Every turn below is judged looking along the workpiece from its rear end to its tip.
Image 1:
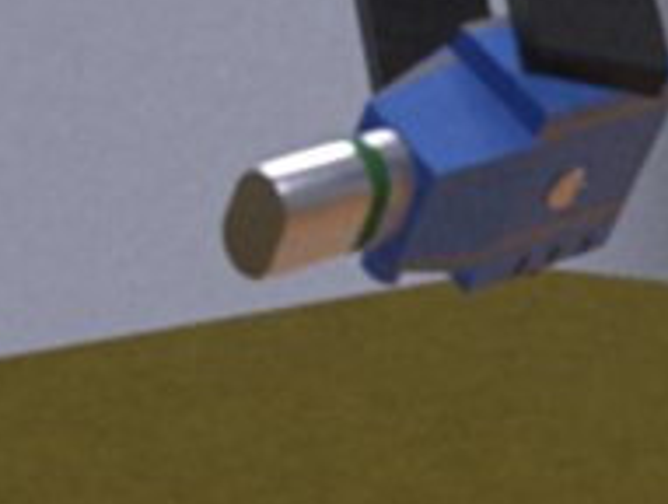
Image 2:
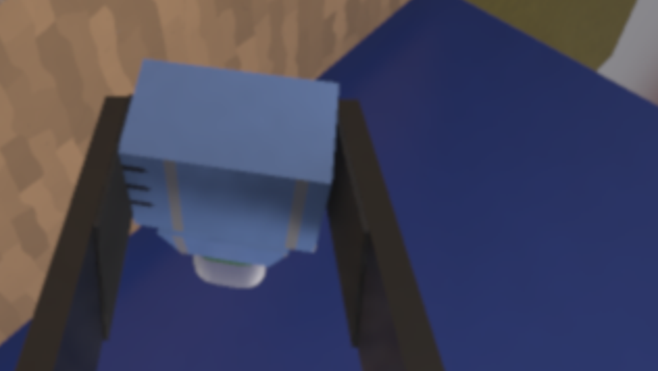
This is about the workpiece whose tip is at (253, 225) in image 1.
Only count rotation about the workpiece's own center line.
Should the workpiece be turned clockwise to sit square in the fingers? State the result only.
no
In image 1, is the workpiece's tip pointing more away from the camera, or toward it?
toward
